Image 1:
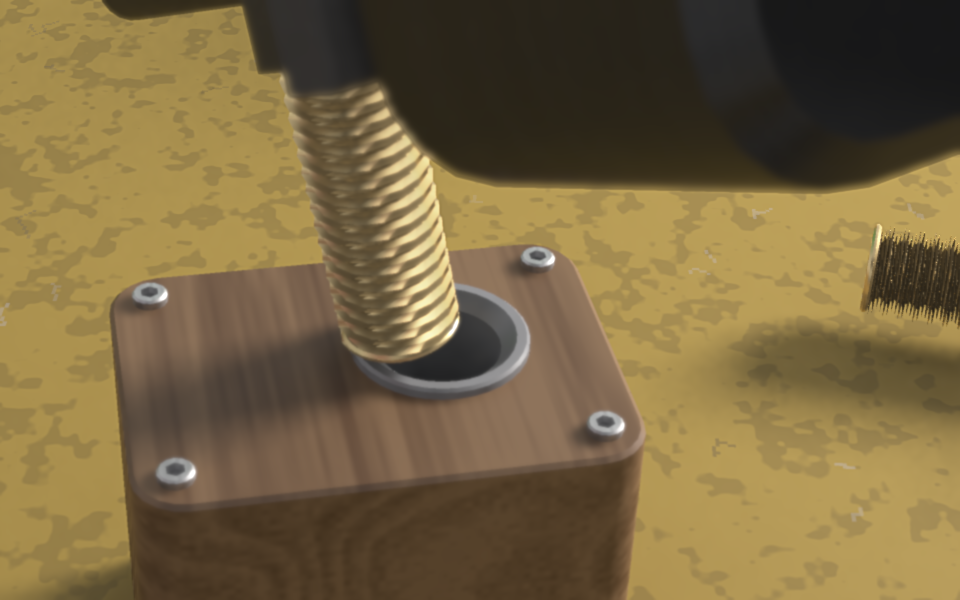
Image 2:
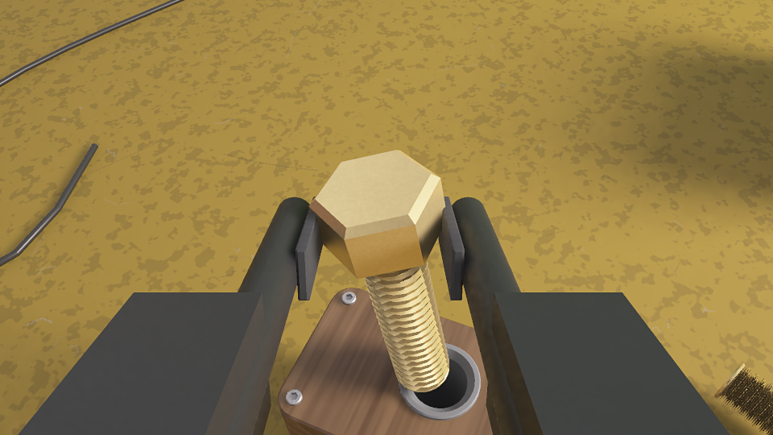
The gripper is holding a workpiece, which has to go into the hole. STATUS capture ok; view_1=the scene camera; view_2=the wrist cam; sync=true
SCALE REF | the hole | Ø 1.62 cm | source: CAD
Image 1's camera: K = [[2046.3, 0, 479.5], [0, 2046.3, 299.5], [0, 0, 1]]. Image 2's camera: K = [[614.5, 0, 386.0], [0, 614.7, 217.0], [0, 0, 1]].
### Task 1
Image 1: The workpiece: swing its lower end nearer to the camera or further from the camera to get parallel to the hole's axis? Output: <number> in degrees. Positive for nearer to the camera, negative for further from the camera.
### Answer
0

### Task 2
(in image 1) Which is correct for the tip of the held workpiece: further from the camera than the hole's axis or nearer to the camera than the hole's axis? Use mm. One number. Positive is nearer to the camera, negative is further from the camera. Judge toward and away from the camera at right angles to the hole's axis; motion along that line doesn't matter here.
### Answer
1

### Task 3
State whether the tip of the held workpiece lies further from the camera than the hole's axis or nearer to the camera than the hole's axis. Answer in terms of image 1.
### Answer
Nearer

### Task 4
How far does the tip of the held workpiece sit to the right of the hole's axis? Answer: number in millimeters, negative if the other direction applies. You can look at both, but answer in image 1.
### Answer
-5

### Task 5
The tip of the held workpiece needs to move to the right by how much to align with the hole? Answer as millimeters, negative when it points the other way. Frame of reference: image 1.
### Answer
5

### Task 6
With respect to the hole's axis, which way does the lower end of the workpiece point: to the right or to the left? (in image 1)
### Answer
Right

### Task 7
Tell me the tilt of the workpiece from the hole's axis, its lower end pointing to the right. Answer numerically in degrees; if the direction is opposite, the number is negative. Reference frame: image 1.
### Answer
11

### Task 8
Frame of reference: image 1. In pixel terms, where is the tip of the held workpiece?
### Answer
(401, 327)

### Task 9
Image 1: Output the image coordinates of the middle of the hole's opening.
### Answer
(440, 333)

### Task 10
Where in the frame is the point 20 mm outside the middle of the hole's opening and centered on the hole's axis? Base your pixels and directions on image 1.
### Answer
(444, 206)

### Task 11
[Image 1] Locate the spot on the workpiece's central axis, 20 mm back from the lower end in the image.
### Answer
(373, 201)

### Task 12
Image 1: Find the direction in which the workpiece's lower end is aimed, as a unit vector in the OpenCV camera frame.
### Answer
[0.15, 0.79, 0.59]

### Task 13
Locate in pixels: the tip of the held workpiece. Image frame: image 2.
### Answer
(422, 369)

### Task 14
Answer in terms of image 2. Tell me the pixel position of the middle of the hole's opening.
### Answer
(439, 378)

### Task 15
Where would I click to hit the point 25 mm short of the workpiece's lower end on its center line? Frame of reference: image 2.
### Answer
(408, 316)

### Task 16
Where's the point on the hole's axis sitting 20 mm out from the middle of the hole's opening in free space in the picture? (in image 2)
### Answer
(441, 343)

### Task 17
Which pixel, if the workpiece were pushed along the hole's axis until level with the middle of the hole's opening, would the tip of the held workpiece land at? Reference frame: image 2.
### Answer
(422, 371)

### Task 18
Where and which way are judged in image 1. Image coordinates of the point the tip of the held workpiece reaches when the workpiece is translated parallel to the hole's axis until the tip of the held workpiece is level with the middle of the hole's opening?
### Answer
(400, 336)
